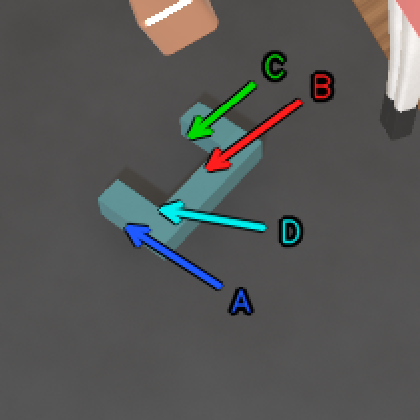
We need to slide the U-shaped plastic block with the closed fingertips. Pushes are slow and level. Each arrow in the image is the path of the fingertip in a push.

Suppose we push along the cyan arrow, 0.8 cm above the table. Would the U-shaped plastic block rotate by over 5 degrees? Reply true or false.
true
